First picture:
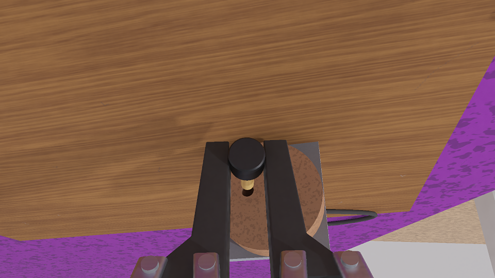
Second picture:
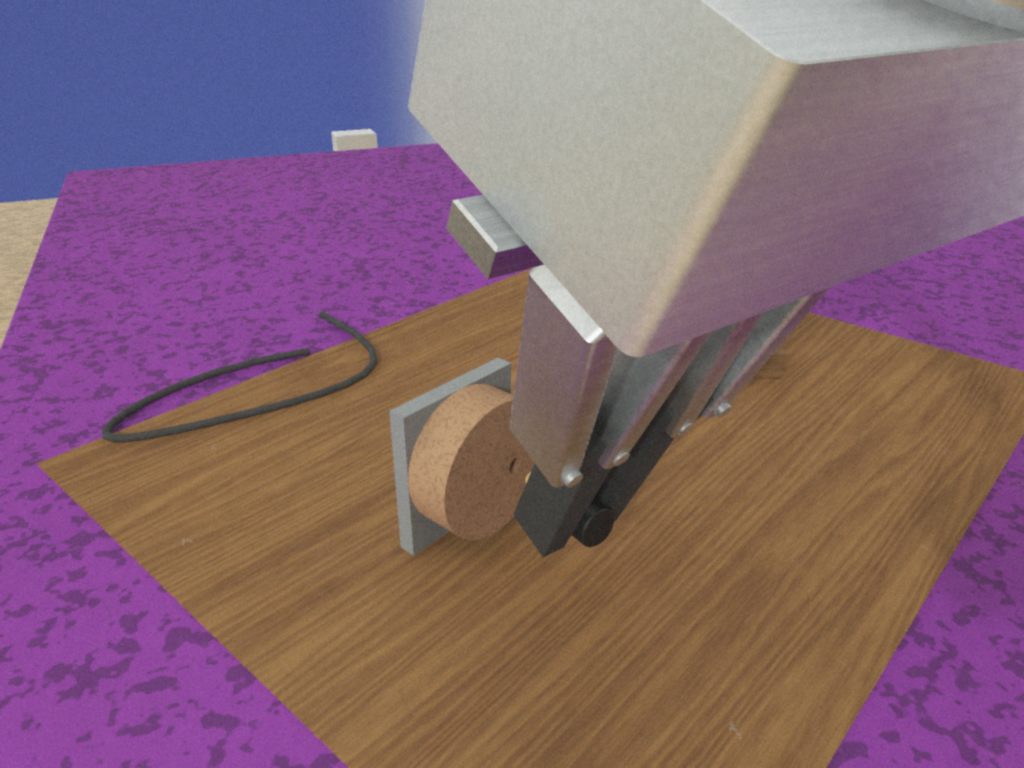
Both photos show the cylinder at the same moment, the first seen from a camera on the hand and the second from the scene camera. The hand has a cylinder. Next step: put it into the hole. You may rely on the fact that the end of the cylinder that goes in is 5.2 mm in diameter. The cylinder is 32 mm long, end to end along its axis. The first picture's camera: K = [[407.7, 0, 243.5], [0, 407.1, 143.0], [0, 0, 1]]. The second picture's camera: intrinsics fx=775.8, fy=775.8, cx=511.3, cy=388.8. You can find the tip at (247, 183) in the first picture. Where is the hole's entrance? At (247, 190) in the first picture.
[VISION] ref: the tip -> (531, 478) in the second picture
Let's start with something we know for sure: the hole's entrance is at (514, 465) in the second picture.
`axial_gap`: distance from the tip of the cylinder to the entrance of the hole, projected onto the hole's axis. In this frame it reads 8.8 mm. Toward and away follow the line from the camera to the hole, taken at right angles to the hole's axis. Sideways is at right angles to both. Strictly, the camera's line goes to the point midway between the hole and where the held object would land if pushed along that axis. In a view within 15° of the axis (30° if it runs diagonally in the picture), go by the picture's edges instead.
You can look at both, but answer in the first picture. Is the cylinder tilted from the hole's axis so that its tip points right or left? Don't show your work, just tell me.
Left
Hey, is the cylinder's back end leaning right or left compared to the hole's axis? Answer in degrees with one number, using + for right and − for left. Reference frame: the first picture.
12
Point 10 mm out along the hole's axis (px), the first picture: (242, 182)
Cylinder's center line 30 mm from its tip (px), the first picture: (246, 155)
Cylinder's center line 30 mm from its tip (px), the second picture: (595, 526)
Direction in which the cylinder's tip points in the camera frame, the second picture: [-0.60, -0.38, 0.70]
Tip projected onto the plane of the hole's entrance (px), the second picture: (510, 467)
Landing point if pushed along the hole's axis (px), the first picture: (251, 190)
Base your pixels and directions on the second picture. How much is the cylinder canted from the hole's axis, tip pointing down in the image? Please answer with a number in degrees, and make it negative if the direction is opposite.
-8
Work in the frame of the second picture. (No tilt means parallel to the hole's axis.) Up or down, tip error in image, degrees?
Up 8°
